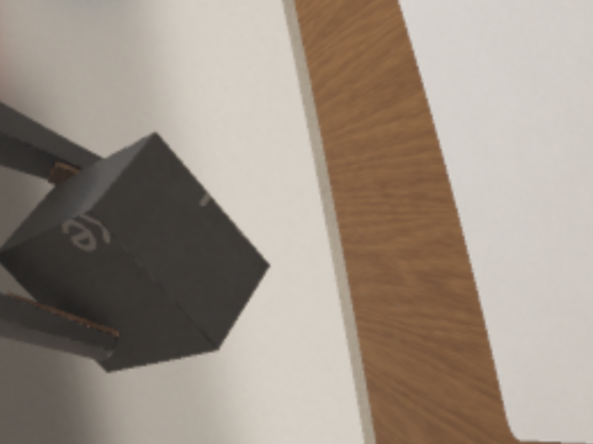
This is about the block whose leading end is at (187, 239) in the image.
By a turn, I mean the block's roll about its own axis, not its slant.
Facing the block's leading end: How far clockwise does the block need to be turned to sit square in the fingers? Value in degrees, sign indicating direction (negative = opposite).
-19
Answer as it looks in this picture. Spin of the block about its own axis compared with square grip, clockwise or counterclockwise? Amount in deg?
Clockwise, 19°
